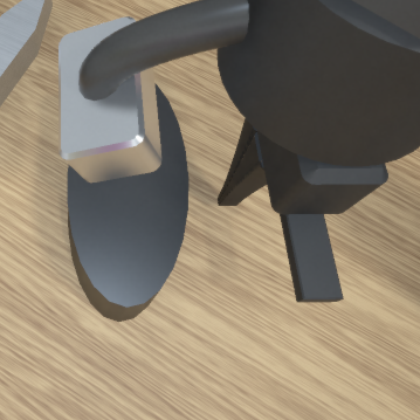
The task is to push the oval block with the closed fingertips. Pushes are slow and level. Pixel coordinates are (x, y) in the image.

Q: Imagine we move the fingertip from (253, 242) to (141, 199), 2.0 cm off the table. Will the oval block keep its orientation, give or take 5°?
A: Yes.
